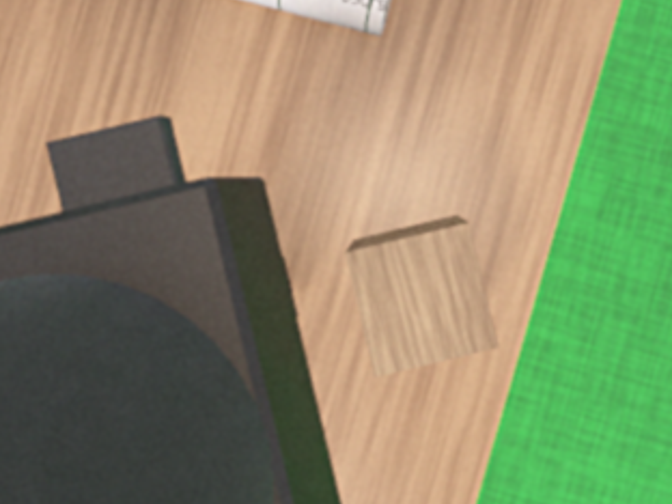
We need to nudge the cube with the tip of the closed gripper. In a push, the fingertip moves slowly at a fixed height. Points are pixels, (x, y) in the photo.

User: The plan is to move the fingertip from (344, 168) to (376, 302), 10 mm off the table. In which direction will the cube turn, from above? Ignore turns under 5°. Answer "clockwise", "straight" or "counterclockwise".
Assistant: counterclockwise
